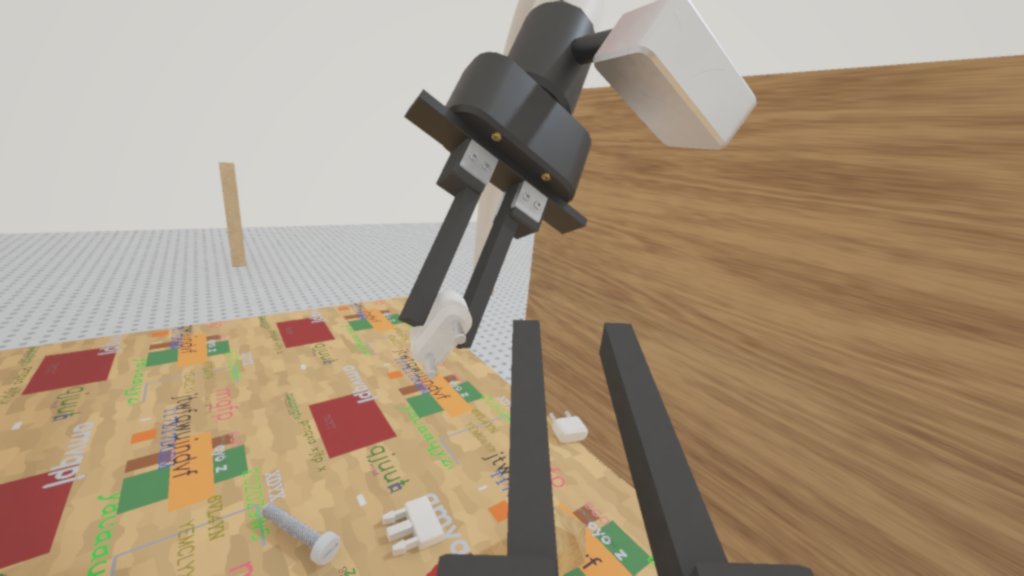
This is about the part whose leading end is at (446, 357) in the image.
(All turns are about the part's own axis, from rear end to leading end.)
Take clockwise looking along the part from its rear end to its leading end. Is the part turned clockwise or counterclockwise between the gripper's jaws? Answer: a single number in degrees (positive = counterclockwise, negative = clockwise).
4
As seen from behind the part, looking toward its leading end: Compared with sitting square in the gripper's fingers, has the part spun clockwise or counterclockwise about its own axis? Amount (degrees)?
Counterclockwise, 4°
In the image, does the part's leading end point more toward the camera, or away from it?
Toward
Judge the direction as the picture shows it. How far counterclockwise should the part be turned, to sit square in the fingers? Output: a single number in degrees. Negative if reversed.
4
